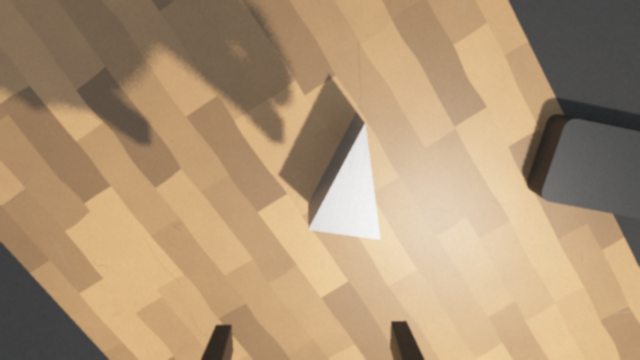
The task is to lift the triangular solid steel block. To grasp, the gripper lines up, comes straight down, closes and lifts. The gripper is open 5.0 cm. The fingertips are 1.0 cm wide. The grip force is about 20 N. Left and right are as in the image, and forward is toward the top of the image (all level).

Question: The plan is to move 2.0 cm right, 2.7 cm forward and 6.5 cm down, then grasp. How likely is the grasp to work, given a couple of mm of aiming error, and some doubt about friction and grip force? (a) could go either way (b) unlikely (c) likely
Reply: a
